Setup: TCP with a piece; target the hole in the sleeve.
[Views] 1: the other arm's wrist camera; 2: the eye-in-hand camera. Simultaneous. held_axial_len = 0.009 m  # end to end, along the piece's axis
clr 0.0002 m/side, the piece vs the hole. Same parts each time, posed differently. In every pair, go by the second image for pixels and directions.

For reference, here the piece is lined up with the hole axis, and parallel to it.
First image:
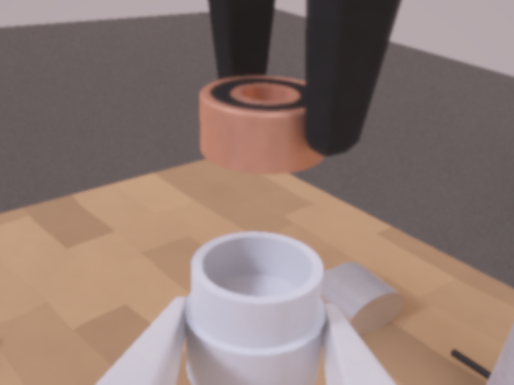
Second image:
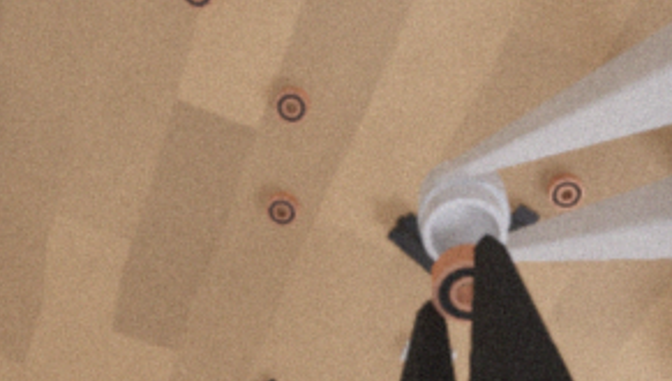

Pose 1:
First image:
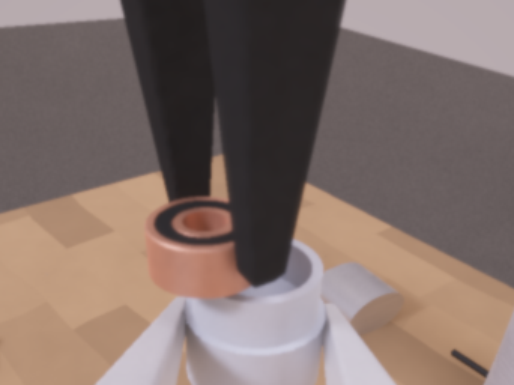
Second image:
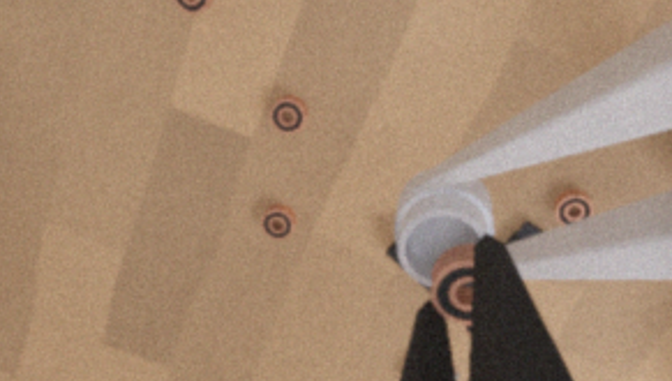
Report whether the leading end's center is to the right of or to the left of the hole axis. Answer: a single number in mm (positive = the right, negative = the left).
6.7
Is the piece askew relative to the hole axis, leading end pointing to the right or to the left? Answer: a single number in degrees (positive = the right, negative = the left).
1
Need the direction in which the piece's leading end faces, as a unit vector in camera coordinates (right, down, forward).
[0.16, -0.53, 0.83]

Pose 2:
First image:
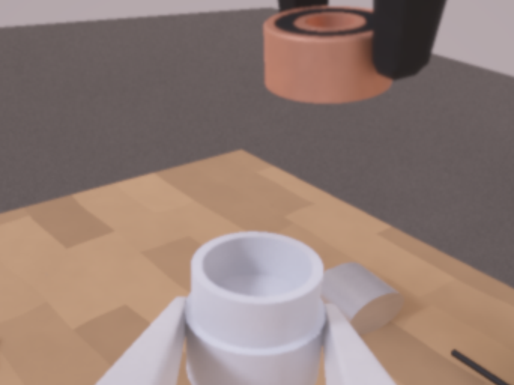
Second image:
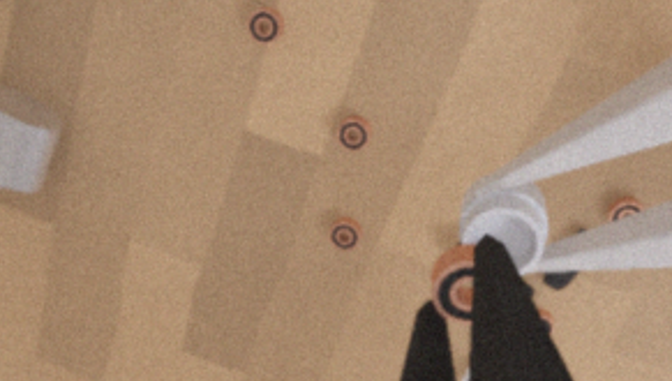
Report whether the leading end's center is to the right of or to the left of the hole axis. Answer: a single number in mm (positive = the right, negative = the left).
-9.0
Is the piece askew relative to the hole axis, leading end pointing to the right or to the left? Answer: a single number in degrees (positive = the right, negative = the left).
-5
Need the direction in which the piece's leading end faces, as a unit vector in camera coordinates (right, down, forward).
[0.11, -0.53, 0.84]

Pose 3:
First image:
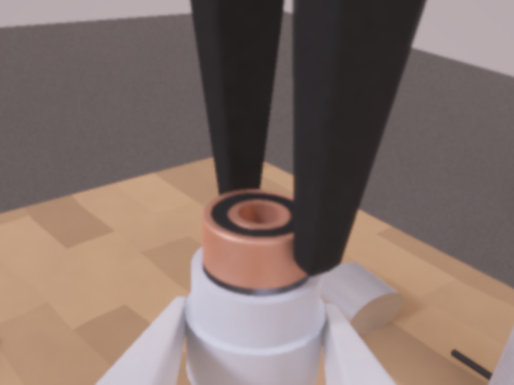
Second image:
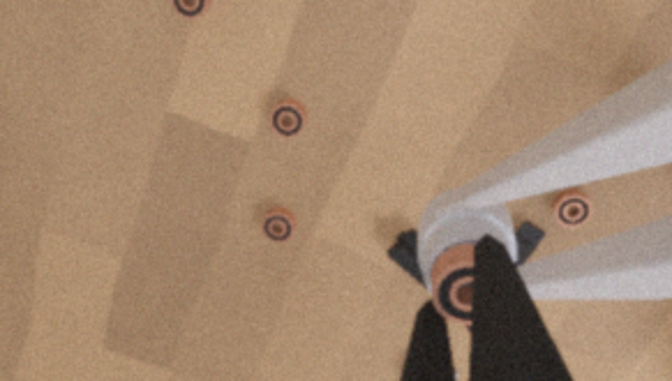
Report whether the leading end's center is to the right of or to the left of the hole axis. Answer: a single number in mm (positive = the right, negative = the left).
0.0
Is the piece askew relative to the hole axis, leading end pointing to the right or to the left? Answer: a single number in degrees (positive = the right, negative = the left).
0
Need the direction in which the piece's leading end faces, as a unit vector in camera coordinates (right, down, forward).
[0.12, -0.53, 0.84]

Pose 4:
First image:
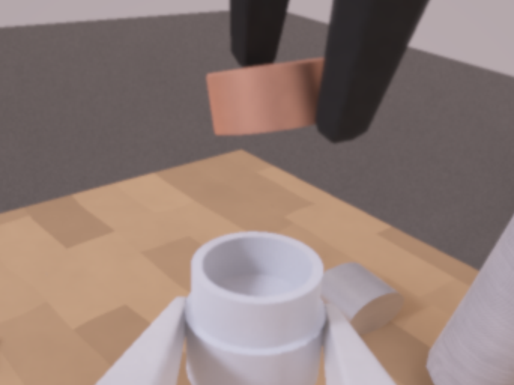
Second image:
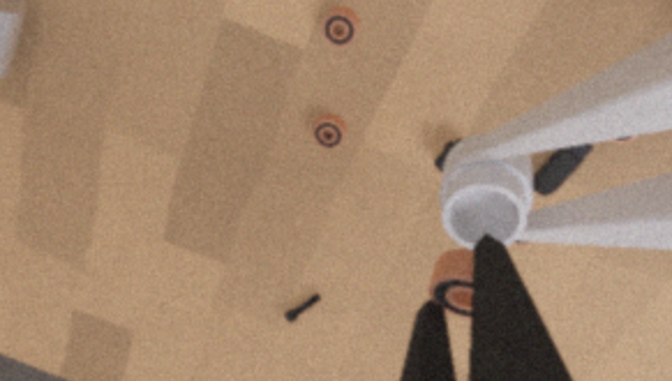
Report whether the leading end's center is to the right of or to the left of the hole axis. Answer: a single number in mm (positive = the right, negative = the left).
-2.0
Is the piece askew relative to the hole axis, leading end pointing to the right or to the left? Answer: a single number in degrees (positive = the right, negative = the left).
9
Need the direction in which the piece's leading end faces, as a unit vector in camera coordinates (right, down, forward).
[0.32, -0.80, 0.50]
